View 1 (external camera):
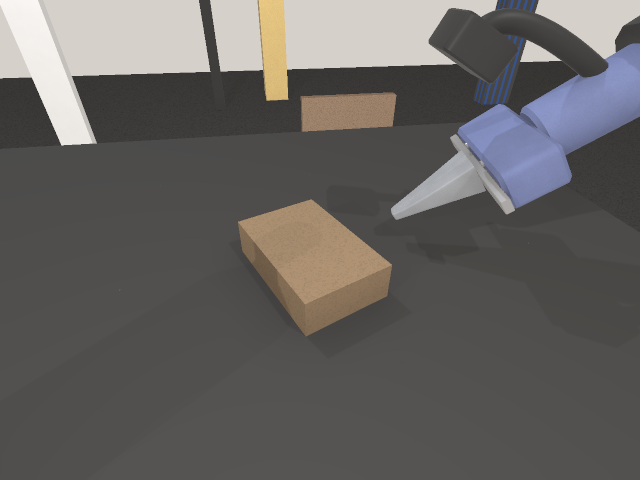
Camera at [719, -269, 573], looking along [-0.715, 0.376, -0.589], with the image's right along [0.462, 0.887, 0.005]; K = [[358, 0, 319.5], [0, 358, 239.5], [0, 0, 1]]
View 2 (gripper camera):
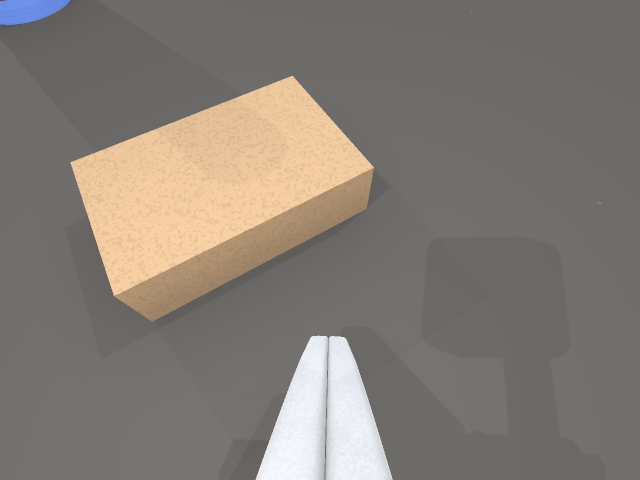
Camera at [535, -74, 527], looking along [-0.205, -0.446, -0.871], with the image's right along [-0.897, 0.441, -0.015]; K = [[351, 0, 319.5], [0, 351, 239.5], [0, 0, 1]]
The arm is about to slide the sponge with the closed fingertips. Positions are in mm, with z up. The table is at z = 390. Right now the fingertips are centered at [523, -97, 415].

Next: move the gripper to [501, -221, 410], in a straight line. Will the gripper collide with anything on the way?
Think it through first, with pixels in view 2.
Path of the gripper's tip: [328, 342] to [254, 99]
Height above the table: 25 mm to 20 mm
After 46 mm, a finger hits the sponge at [278, 219].
Answer: Yes
